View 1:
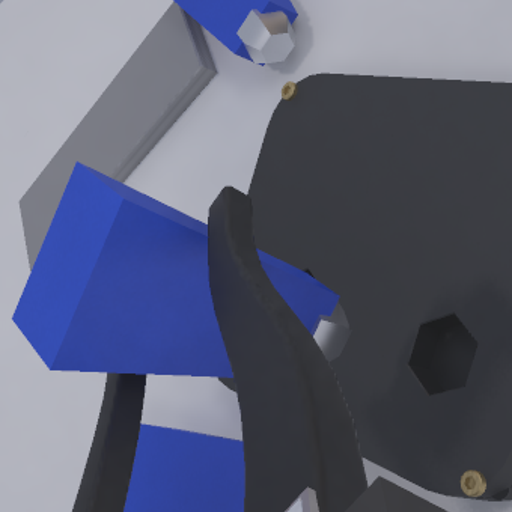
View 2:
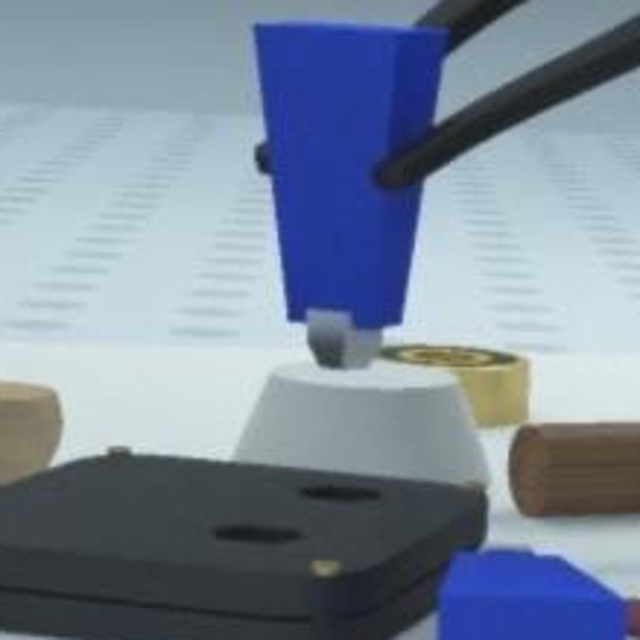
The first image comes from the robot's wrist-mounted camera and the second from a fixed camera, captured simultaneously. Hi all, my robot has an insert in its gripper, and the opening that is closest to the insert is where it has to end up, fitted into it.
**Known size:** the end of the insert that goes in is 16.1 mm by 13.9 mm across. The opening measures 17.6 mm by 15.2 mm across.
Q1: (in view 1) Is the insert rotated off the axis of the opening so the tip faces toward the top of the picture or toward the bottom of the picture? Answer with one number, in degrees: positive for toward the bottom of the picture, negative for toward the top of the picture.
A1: 1.0
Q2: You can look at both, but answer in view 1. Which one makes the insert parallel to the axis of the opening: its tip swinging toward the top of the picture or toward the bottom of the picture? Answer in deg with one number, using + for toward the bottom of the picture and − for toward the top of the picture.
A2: -1.0
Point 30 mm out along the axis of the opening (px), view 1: (338, 329)
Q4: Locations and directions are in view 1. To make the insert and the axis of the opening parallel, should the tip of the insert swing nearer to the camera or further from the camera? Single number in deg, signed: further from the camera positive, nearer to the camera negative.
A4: 0.8
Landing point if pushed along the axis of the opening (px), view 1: (415, 353)
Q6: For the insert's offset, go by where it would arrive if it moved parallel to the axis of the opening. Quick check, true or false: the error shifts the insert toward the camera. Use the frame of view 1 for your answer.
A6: False
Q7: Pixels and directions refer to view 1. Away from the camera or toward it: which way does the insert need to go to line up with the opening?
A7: toward
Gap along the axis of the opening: 25.0 mm
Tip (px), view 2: (344, 366)
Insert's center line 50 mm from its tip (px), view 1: (123, 278)
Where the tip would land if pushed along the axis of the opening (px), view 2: (338, 499)
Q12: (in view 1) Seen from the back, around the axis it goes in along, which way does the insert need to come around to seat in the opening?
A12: Counterclockwise
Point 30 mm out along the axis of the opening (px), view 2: (347, 335)
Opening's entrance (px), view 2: (341, 493)
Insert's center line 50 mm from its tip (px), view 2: (349, 93)
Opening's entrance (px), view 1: (440, 354)
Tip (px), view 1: (332, 333)
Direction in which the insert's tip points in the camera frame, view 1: [0.81, 0.23, 0.53]
